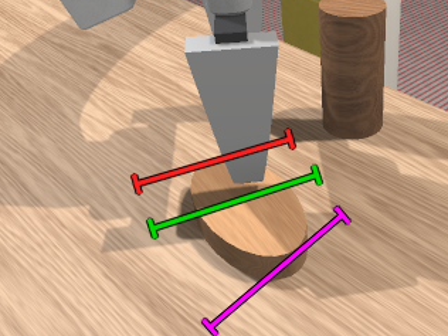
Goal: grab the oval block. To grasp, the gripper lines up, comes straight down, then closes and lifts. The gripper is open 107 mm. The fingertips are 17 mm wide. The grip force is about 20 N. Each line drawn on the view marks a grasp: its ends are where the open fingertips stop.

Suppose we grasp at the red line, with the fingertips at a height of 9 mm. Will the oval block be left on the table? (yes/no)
yes
